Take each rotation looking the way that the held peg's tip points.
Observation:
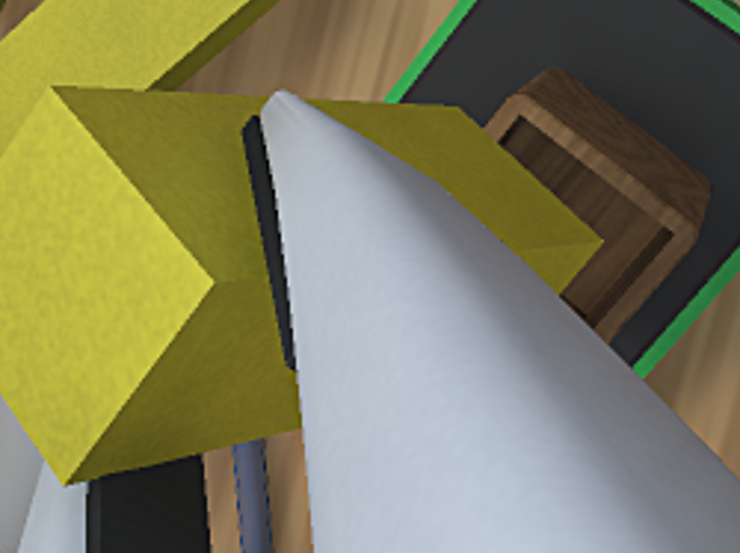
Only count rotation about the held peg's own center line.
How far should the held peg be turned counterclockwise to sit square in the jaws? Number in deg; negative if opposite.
0.7
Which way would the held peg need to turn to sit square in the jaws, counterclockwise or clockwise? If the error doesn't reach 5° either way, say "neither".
neither
